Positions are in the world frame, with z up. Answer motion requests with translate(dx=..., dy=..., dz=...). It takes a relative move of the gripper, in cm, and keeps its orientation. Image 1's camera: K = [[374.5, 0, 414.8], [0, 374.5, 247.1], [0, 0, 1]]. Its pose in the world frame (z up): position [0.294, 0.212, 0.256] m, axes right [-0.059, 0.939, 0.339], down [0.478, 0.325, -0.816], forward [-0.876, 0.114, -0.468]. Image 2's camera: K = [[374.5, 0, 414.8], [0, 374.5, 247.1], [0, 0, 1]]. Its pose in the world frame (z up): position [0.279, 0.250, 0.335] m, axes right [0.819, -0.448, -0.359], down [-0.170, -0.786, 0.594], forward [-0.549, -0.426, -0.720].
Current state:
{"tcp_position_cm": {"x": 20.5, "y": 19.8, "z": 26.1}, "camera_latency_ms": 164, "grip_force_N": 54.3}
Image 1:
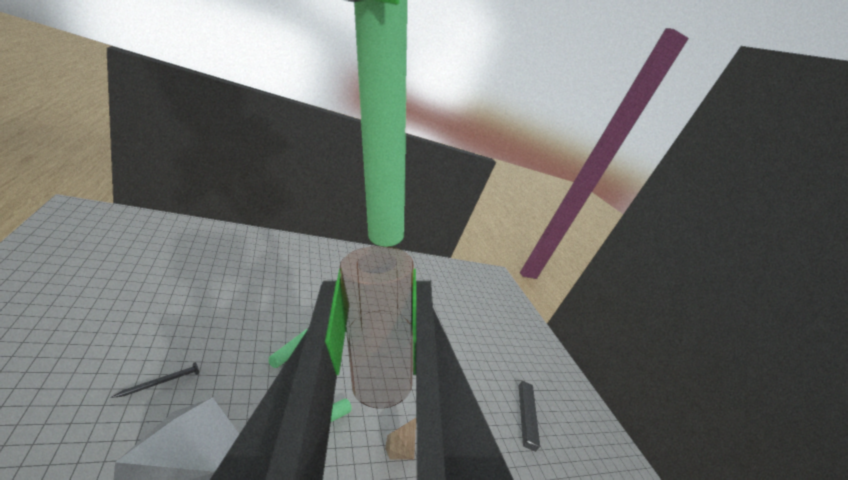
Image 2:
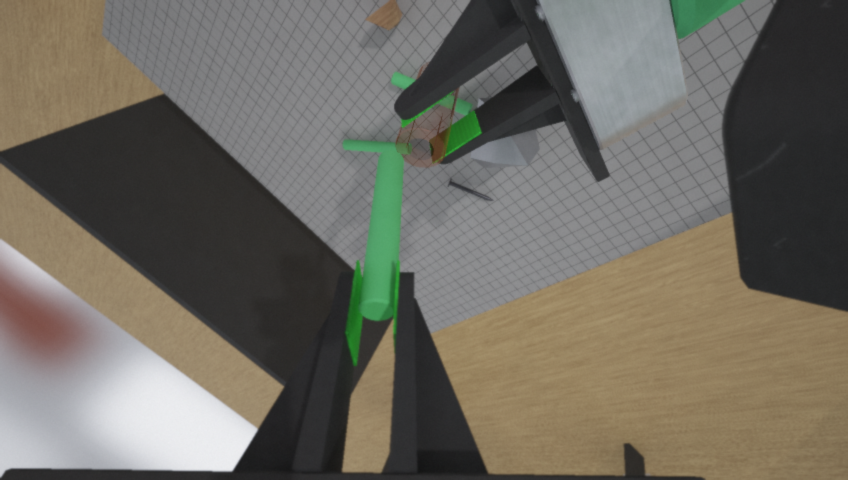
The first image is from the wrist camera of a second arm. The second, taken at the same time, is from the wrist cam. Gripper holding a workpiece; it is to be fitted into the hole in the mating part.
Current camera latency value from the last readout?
164 ms
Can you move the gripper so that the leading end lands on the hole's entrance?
translate(dx=1.4, dy=0.0, dz=-0.2)
